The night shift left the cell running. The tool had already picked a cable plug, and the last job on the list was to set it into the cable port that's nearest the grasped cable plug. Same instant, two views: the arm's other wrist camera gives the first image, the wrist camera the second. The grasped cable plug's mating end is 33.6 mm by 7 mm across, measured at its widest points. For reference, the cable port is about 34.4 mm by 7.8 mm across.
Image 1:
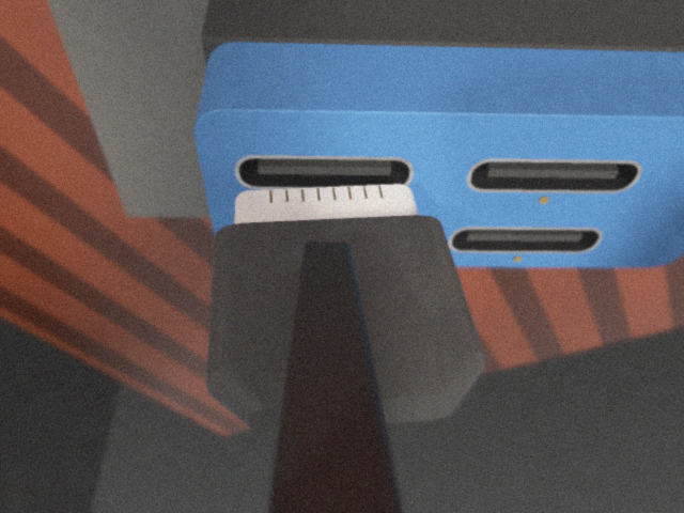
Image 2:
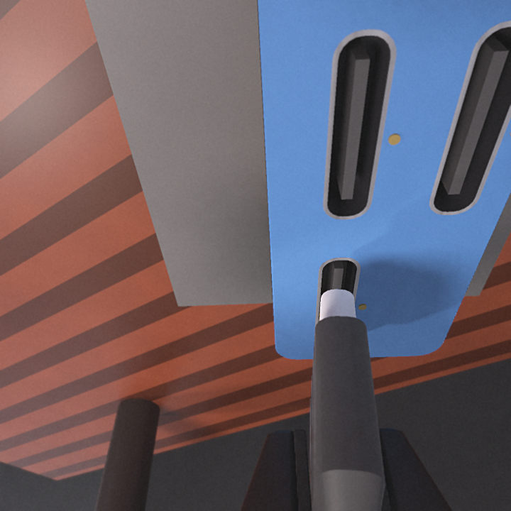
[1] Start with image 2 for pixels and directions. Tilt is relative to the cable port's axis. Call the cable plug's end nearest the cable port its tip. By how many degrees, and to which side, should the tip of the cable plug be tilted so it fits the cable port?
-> 4° to the left
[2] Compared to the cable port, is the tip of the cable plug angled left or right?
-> Right.
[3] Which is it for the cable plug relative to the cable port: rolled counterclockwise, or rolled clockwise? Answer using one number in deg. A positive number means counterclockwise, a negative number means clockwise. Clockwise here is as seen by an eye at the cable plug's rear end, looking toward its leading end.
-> 0
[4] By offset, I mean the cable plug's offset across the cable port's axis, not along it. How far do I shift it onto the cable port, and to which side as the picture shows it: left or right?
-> 1.6 mm to the right
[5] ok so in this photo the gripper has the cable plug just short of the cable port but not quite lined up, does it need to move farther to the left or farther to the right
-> farther to the right
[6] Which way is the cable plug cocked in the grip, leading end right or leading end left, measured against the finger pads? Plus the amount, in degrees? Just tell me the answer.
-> 5 deg right
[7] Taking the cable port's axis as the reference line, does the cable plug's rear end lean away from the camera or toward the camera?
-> Toward
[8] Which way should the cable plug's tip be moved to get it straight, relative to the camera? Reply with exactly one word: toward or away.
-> toward
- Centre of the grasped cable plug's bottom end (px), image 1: [324, 200]
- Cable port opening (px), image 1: [324, 173]
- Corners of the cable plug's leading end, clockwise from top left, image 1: [234, 190], [413, 182], [408, 210], [237, 218]
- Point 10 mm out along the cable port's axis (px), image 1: [325, 210]
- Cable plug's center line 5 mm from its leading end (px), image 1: [327, 218]
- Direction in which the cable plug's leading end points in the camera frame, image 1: [-0.11, -0.72, 0.68]
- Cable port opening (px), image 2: [335, 307]
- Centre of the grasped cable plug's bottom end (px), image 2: [333, 338]
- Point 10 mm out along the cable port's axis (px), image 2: [340, 341]
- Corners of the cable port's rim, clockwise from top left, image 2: [322, 260], [358, 259], [345, 344], [316, 345]
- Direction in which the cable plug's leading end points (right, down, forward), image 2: [0.10, -0.66, 0.75]
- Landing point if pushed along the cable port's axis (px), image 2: [328, 307]
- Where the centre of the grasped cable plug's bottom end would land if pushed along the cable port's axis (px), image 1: [324, 167]
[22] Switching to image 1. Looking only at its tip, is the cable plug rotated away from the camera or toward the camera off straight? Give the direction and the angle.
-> Away from the camera, 5°
